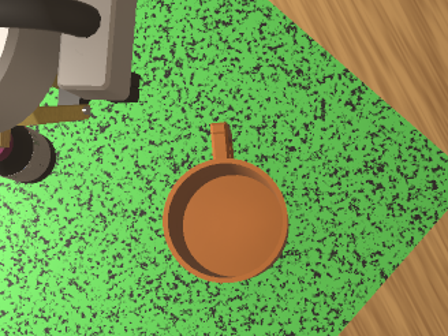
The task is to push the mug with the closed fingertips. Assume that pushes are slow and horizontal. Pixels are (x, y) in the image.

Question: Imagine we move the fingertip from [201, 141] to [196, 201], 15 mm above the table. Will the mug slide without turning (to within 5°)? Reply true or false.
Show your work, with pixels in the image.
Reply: In the image, it goes mostly down.
The center of mass is at [230, 216].
The push's line passes left of the center of mass.
Pushing down, left of the center of mass, turns it counterclockwise.
Answer: false
